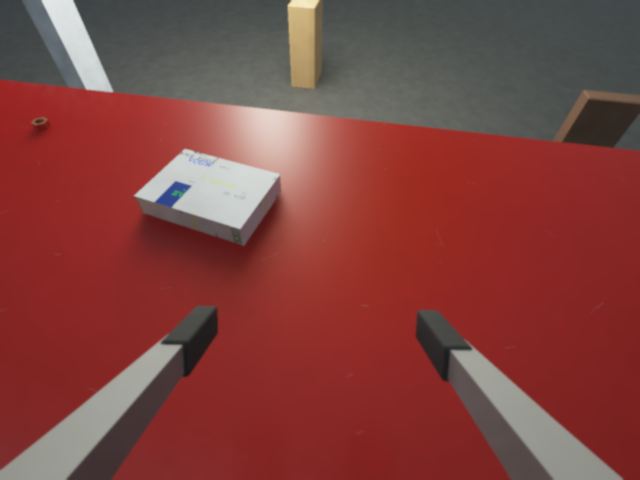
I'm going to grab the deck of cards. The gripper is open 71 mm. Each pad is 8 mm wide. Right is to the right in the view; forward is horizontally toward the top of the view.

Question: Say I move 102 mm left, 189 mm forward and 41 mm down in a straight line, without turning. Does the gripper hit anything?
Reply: No.
